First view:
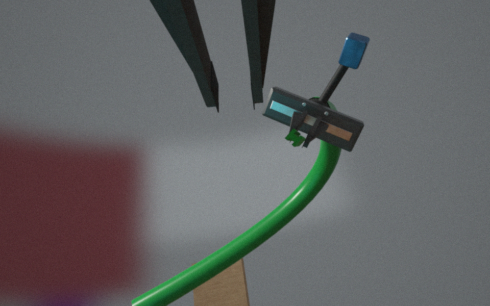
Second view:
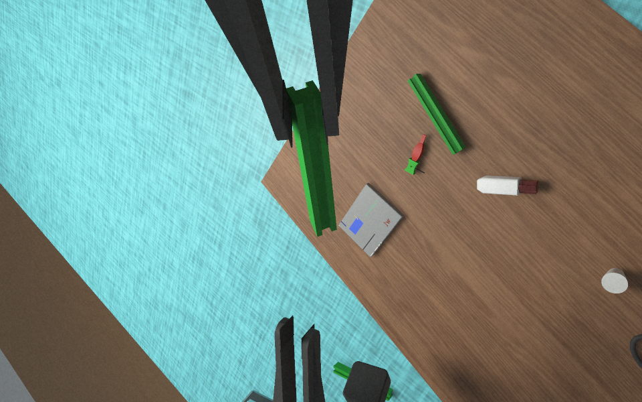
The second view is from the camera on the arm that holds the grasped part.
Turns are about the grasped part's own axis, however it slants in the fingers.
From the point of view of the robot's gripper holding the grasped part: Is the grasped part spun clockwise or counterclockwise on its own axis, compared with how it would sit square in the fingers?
Counterclockwise

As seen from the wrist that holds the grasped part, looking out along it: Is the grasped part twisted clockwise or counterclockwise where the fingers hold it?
Counterclockwise

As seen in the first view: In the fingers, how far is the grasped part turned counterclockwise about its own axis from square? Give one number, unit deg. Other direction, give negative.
-20.2

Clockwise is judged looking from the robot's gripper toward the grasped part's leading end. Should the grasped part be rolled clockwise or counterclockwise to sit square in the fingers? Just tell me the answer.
Clockwise
